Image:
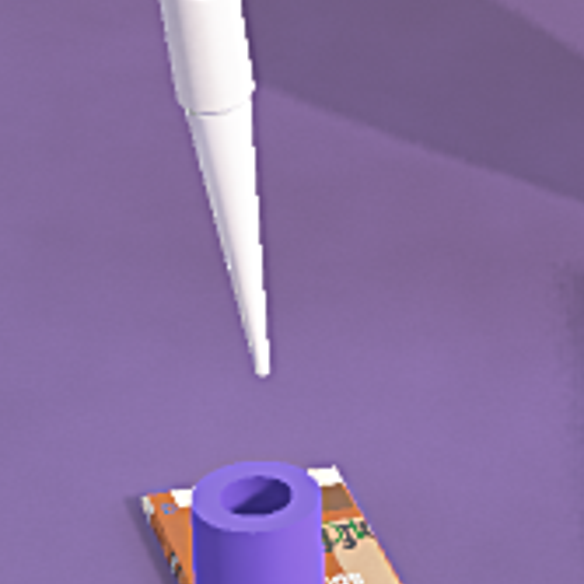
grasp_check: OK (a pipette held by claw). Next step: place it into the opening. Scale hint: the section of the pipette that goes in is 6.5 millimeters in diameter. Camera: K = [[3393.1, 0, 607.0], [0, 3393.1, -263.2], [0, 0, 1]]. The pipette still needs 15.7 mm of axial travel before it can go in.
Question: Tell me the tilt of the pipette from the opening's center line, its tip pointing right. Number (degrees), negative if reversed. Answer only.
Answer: +6
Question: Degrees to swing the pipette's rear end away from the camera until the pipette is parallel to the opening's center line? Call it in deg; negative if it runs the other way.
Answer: +6
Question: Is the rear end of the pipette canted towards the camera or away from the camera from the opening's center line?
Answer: towards
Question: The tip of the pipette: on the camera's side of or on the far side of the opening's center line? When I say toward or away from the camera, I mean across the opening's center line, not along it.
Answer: camera's side
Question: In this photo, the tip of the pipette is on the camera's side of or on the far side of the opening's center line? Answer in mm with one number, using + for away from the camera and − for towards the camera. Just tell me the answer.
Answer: -1.3
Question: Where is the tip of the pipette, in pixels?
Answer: [262, 371]
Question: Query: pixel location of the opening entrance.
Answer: [255, 496]
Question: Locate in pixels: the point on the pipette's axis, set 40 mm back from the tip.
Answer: [207, 44]
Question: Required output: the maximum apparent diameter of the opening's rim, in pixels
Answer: 74 px
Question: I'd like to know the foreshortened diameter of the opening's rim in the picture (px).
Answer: 40 px
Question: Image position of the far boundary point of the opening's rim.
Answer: [255, 476]
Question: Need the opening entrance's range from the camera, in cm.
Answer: 36.9 cm
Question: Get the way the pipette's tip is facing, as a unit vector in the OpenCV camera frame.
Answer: [0.09, 0.89, 0.45]
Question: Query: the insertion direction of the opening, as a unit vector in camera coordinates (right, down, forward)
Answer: [-0.01, 0.94, 0.34]
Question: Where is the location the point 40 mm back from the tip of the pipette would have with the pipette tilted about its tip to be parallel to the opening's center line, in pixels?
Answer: [251, 19]
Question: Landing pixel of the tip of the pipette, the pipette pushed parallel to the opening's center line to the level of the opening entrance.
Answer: [266, 502]
